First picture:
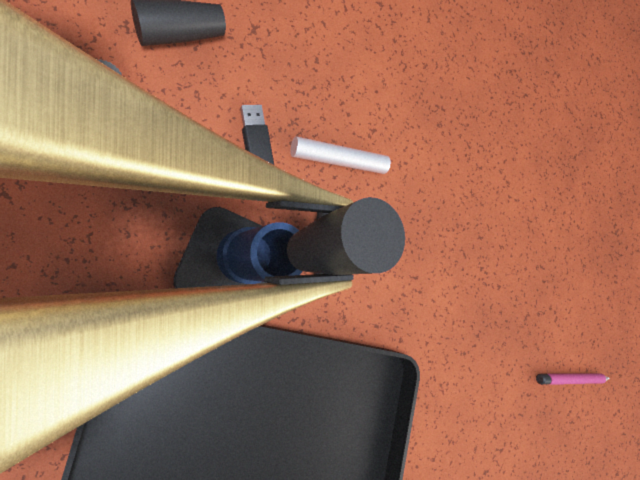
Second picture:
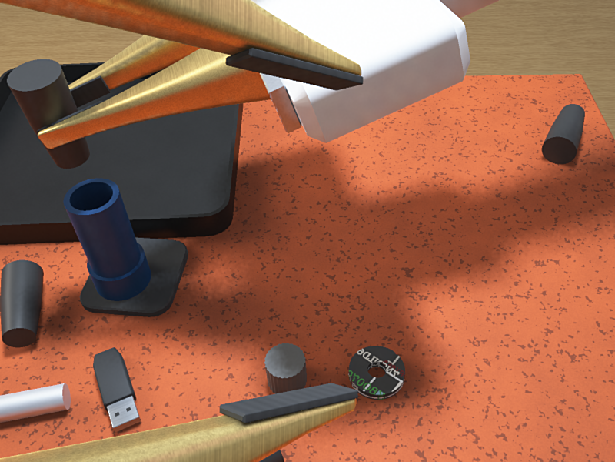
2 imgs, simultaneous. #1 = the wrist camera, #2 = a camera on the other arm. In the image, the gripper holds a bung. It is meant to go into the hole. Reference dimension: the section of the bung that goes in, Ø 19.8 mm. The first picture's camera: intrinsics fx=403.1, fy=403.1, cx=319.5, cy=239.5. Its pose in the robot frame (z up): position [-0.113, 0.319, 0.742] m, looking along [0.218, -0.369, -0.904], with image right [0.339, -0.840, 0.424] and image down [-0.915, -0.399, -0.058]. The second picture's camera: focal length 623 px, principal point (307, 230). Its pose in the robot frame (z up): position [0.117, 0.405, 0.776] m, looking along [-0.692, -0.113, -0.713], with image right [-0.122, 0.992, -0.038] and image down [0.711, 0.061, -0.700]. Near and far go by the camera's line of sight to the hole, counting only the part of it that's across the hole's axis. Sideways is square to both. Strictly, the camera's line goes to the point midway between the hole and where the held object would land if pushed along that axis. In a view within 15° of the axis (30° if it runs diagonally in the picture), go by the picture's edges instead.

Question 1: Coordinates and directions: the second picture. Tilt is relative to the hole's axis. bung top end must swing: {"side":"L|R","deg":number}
{"side":"R","deg":2.7}
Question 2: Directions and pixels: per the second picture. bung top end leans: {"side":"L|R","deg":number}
{"side":"L","deg":2.7}
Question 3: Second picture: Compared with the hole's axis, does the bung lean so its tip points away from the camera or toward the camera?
Away
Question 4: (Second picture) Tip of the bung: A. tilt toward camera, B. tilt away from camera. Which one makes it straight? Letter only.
A
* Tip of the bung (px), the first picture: (306, 250)
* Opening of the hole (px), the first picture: (280, 252)
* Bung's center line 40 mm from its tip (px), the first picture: (367, 236)
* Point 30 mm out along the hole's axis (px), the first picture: (308, 250)
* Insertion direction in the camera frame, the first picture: [-0.42, 0.06, 0.90]
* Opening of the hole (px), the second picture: (91, 196)
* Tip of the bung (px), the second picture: (72, 156)
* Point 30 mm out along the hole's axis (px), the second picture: (71, 145)
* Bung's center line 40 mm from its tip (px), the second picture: (38, 82)
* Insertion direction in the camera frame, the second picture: [0.04, 0.70, 0.71]
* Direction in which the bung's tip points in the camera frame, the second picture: [0.05, 0.65, 0.76]
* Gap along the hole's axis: 24.1 mm
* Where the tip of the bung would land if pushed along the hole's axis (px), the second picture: (88, 196)
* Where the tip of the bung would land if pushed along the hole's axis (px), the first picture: (283, 252)
